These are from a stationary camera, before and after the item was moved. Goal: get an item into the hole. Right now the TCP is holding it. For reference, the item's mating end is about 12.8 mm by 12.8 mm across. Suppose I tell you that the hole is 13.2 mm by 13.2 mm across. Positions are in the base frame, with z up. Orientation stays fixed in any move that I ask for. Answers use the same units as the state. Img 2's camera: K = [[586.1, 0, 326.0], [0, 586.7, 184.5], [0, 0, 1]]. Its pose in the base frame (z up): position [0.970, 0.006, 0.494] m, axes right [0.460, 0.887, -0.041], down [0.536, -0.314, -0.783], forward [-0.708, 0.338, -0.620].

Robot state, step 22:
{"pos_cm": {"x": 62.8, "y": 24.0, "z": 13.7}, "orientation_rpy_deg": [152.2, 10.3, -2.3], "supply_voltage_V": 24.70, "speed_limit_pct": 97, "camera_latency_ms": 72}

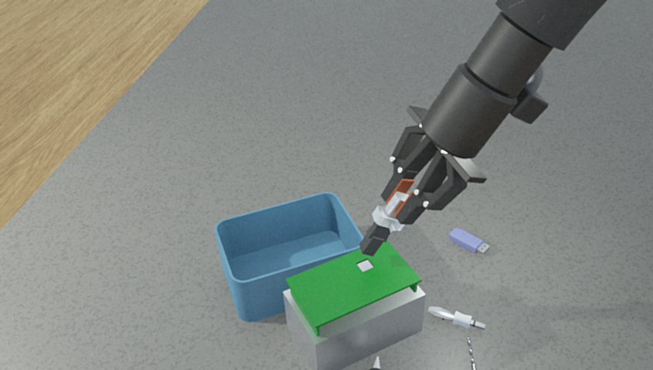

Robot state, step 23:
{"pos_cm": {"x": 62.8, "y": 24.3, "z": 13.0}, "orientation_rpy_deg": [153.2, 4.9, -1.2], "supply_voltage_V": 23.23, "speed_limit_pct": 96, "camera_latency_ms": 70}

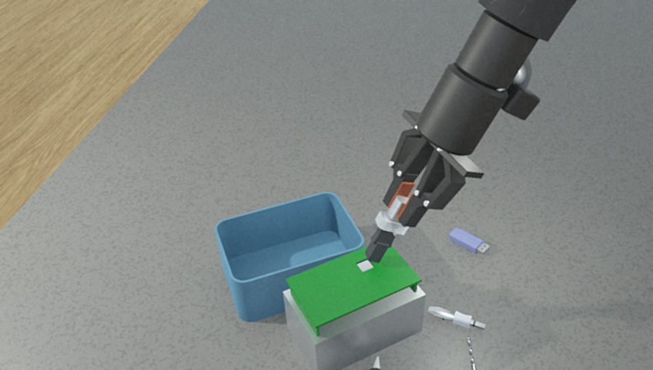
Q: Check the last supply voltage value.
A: 23.23 V

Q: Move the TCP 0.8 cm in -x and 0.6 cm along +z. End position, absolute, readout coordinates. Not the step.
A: {"x": 62.0, "y": 24.3, "z": 13.6}

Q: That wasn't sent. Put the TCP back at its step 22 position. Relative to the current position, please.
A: {"x": 0.0, "y": -0.3, "z": 0.7}
